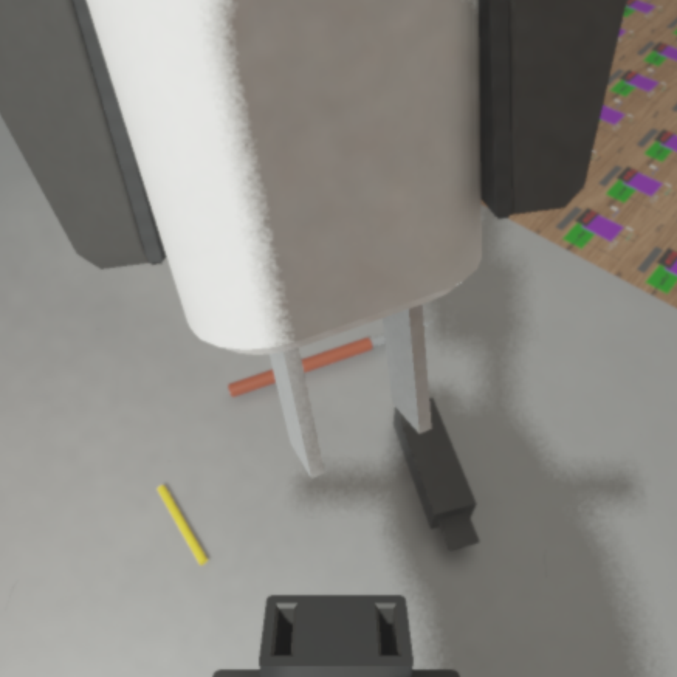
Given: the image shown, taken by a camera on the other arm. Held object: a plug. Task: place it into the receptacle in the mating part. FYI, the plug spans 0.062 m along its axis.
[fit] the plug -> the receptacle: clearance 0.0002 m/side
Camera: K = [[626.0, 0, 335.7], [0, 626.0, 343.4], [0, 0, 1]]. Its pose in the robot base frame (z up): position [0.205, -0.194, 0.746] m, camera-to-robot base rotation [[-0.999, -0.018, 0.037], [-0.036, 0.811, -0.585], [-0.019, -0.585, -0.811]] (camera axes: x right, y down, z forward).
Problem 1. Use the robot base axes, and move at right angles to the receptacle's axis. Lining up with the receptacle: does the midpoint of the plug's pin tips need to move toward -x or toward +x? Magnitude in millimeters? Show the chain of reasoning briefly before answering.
Move to the right ≈ -2.6 mm, along [-1.00, -0.01, -0.01]
Move further from the camera ≈ -3.7 mm, along [0.02, -0.88, -0.47]
x: -2.6 × -1.0 + -3.7 × 0.02 = 2.5 mm
Final answer: +x, 2.5 mm

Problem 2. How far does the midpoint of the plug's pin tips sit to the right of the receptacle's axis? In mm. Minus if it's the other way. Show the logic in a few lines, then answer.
Leading end at (360, 438), receptacle at (336, 628)
Gap along the axis ≈ 25.6 mm
Pushed straight in, it lands at (357, 604)
Its miss has a component of 20.9 px to the right
Scale that way ≈ 7.98 px/mm
Offset = 20.9 / 7.98 = 2.6 mm
Final answer: 2.6

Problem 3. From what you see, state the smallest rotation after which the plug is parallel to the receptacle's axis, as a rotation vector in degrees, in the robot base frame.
[7, -7, -4]

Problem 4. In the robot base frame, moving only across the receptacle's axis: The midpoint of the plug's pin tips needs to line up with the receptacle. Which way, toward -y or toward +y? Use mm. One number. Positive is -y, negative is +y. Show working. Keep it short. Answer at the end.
Move to the right ≈ -2.6 mm, along [-1.00, -0.01, -0.01]
Move further from the camera ≈ -3.7 mm, along [0.02, -0.88, -0.47]
y: -2.6 × -0.01 + -3.7 × -0.88 = 3.3 mm
Final answer: -3.3

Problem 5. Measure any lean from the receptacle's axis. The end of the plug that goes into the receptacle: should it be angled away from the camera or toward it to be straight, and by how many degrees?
Toward the camera, 7°

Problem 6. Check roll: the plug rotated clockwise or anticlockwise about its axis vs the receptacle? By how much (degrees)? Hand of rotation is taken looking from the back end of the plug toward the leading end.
anticlockwise, 23°

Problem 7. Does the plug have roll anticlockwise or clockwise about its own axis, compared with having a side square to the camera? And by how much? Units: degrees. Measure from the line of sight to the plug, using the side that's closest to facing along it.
anticlockwise, 20°

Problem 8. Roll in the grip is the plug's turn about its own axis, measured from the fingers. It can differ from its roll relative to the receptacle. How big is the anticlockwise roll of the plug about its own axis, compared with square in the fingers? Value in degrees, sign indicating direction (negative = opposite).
23

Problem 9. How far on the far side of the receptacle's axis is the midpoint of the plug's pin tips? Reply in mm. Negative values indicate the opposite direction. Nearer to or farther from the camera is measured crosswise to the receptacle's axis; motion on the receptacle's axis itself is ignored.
3.7

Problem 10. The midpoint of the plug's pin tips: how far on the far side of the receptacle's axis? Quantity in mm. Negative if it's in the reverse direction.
3.7

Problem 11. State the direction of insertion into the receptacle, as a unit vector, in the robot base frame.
[0.00, 0.47, -0.88]

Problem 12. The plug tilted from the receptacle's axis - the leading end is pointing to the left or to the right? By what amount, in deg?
right, 8°

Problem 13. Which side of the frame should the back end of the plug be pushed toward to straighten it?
Right
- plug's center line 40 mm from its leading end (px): (299, 41)
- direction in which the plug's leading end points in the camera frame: [0.14, 0.83, 0.54]
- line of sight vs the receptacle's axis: 39°
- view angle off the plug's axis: 48°
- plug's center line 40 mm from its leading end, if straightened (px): (369, 31)
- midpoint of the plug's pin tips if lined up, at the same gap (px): (336, 458)
